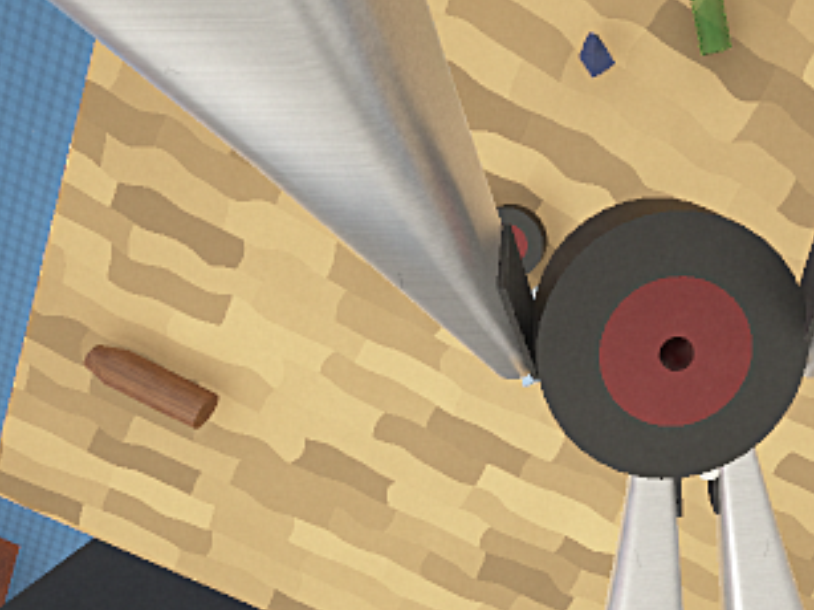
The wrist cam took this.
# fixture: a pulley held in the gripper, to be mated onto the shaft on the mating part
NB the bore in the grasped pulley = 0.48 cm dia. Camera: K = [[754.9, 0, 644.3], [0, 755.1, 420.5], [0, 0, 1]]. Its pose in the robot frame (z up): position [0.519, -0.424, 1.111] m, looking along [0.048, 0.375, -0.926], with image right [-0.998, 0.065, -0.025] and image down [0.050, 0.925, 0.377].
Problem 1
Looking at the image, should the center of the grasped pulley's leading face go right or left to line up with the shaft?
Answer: right
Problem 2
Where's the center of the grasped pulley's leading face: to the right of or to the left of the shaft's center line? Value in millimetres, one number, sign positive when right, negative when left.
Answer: -2
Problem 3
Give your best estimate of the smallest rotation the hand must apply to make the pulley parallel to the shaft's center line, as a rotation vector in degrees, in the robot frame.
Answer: [1, 6, 0]
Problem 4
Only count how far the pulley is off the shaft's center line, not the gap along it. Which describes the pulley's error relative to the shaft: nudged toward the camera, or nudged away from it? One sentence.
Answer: It's nudged toward the camera.
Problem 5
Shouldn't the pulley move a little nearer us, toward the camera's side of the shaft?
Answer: No
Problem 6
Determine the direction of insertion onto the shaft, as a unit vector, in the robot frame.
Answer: [0.08, 0.00, -1.00]
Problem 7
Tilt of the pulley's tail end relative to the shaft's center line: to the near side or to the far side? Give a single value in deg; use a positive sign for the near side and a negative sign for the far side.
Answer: -2
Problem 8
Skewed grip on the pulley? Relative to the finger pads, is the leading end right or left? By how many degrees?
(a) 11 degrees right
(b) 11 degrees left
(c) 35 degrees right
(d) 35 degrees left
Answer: b
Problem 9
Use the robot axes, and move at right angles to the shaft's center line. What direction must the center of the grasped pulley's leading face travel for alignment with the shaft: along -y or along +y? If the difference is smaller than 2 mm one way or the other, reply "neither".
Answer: +y
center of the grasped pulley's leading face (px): (653, 321)
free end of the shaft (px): (709, 470)
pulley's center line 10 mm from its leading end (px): (666, 339)
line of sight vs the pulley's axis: 18 degrees
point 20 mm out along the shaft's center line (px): (727, 529)
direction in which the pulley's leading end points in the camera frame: [-0.17, -0.37, 0.91]
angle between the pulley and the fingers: 44 degrees
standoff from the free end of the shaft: 2 mm
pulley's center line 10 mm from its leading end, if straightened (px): (658, 338)
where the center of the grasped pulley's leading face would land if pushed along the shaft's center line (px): (652, 317)
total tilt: 6 degrees
